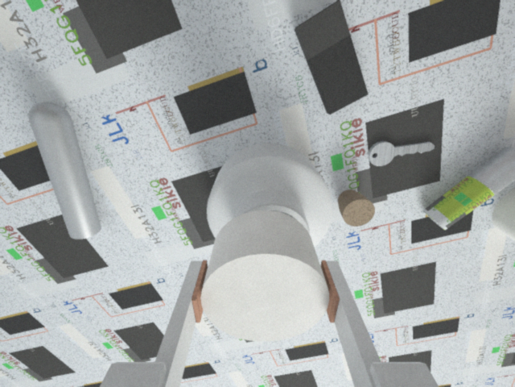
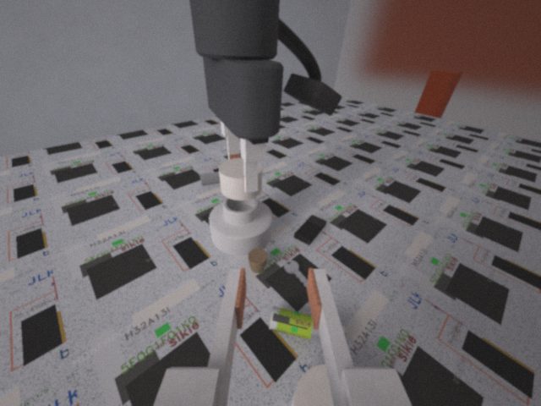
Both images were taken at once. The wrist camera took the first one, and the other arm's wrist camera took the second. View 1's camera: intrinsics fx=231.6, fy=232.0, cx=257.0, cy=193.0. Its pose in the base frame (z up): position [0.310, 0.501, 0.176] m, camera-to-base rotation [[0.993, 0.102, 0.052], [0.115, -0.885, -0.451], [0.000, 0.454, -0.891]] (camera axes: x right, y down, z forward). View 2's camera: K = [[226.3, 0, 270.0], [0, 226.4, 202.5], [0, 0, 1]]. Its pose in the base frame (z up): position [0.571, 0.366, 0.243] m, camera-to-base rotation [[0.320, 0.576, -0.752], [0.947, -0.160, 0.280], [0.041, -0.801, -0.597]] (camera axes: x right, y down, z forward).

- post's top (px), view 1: (271, 237)
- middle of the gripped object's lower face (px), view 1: (263, 252)
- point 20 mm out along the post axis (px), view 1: (273, 260)
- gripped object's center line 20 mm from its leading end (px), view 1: (264, 282)
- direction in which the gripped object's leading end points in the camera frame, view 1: [0.00, -0.45, 0.89]
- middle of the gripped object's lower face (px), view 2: (241, 188)
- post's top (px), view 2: (240, 202)
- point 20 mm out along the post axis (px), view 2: (240, 190)
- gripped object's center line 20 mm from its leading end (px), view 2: (241, 175)
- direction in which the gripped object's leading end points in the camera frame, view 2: [-0.04, 0.80, 0.60]
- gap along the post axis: 18.0 mm
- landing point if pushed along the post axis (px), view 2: (242, 199)
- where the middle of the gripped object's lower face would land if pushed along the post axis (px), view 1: (262, 232)
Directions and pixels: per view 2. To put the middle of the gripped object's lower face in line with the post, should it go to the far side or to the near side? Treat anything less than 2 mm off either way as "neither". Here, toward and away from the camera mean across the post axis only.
near side
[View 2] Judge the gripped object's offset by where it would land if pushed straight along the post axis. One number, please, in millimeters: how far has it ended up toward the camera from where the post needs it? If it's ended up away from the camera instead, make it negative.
-6.4 mm
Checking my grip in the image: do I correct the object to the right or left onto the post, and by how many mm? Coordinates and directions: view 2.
Left, 1.9 mm
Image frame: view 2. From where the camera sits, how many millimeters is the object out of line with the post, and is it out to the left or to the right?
1.9 mm, to the right
